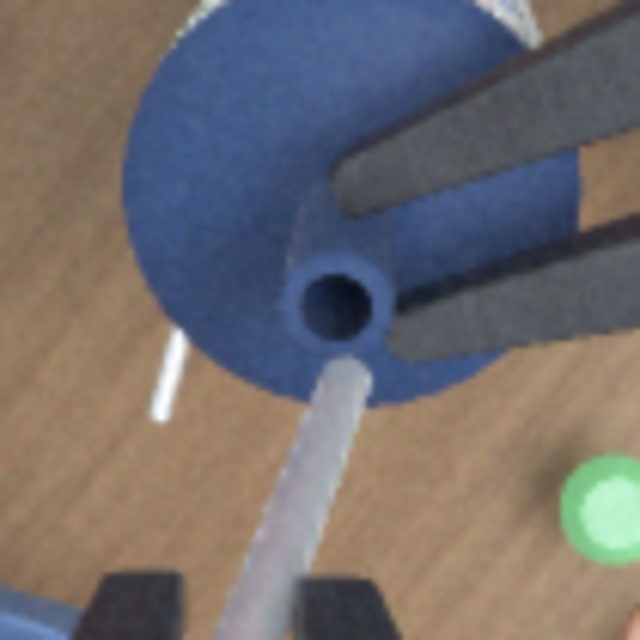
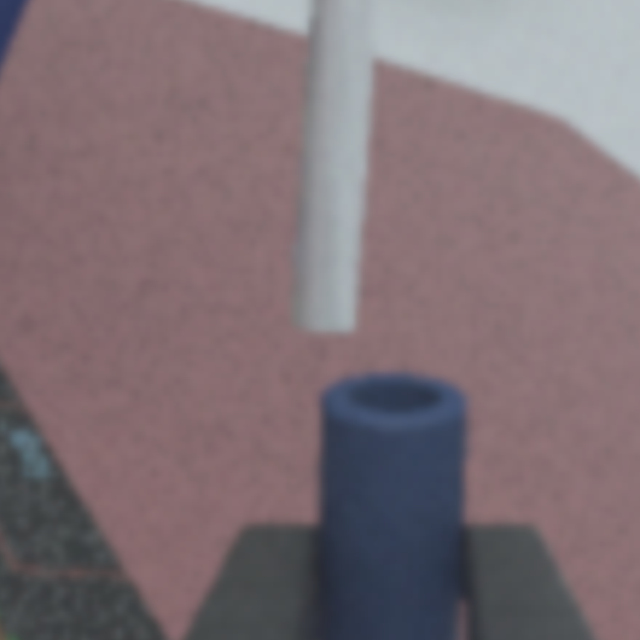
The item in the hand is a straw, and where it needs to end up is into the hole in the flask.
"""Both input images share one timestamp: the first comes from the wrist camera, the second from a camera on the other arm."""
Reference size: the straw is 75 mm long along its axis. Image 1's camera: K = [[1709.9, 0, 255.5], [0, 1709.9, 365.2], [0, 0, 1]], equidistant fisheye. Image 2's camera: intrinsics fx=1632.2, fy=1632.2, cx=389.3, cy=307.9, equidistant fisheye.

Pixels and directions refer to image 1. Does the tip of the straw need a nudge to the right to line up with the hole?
No

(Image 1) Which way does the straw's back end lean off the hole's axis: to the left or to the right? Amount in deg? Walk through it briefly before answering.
Tip at (346, 380)
50 mm back along its center line: (263, 602)
If it were straight, that would be at (321, 614)
The difference has a component of 59.2 px to the left
At about 12.12 px/mm, that's 59.2 / 12.12 = 4.9 mm
Its back end leans asin(4.9 / 50) = 6° that way, so its tip points to the right
Answer: 6° left

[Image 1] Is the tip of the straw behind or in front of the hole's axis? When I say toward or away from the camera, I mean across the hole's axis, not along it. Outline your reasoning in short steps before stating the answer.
Image 1: tip at (346, 380), hole at (336, 308)
Image 2: tip at (322, 324), hole at (394, 395)
Let g be the gap along the axis, d the offset away from image 1's camera, and s the offset to the right in image 1
s ≈ 2.0 mm
In image 1 it looks 7.7 mm out along the axis: 0.35 g + 0.94 d - 0.01 s = 7.7
In image 2 it looks 5.9 mm out along the axis: 0.94 g + 0.14 d - 0.32 s = 5.9
Solving: g = 6.1 mm, d = 6.0 mm
Answer: Behind
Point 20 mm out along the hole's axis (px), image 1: (327, 377)
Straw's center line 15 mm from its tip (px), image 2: (334, 149)
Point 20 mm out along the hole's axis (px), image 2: (400, 167)
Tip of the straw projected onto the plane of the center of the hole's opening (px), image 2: (321, 391)
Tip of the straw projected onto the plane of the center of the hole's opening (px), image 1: (348, 359)

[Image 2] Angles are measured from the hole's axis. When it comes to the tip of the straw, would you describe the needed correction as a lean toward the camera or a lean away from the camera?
Away

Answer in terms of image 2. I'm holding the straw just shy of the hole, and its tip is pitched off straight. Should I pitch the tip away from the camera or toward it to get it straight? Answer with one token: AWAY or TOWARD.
AWAY
